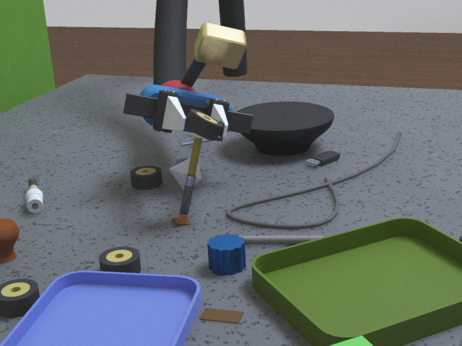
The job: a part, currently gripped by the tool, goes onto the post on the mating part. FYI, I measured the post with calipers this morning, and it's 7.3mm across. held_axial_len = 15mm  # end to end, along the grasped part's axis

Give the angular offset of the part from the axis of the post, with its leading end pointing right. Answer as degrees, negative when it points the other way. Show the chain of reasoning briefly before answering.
Leading end at [199, 132]
10 mm back along its center line: [204, 122]
If it were straight, that would be at [201, 121]
The difference has a component of 3.1 px right
At about 1.12 px/mm, that's 3.1 / 1.12 = 2.8 mm
Its back end leans asin(2.8 / 10) = 16° that way, so its leading end points left
Answer: -16

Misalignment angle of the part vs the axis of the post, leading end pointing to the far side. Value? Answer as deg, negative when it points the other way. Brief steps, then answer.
If it were straight, the part would be seen about 77° from end-on
It's seen about 79° from end-on
Its back end leans 79 - 77 = 2° to the far side, so its leading end points to the near side
Answer: -2

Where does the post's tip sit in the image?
[198, 137]

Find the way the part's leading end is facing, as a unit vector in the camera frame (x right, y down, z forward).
[-0.46, 0.86, 0.21]

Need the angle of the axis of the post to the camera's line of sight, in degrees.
76°

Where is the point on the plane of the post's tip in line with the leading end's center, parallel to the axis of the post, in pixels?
[198, 136]

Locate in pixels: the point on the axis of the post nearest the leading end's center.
[199, 132]
